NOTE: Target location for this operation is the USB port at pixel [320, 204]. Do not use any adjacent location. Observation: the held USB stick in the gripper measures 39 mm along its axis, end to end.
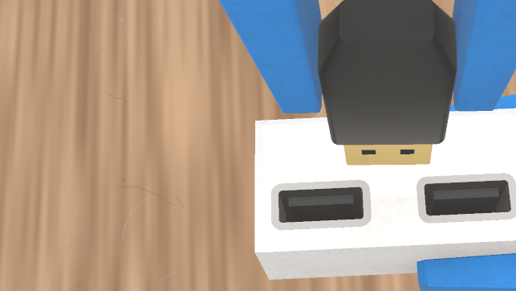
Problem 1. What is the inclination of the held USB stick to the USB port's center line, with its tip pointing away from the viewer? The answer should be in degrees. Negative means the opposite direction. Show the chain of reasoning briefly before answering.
Tip at (388, 150)
30 mm back along its center line: (387, 58)
If it were straight, that would be at (393, 53)
The difference has a component of 5.0 px toward the viewer
At about 8.08 px/mm, that's 5.0 / 8.08 = 0.6 mm
Its back end leans asin(0.6 / 30) = 1° that way, so its tip points away from the viewer
Final answer: 1

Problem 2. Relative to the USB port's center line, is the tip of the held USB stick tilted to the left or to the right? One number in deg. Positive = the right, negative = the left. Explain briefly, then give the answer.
Tip at (388, 150)
30 mm back along its center line: (387, 58)
If it were straight, that would be at (393, 53)
The difference has a component of 6.9 px to the left
At about 9.05 px/mm, that's 6.9 / 9.05 = 0.8 mm
Its back end leans asin(0.8 / 30) = 2° that way, so its tip points to the right
Final answer: 2

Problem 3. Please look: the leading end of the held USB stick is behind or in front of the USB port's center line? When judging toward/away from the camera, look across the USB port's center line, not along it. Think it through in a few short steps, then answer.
Tip at (388, 150), USB port at (320, 204)
Gap along the axis ≈ 4.4 mm
Pushed straight in, it lands at (387, 161)
Its miss has a component of 39.8 px away from the viewer
Scale that way ≈ 6.4 px/mm
Offset = 39.8 / 6.4 = 6.2 mm
Final answer: behind

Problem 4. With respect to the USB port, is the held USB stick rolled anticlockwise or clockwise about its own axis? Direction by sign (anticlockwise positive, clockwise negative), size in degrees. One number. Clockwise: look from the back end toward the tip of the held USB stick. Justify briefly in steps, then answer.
Across its tip, its midline runs from (346, 151) to (429, 150)
Matched to the USB port, that would run from (346, 152) to (429, 148)
So it's rolled about 3° clockwise
Final answer: -3

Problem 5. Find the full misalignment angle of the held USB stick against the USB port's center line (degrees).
2°
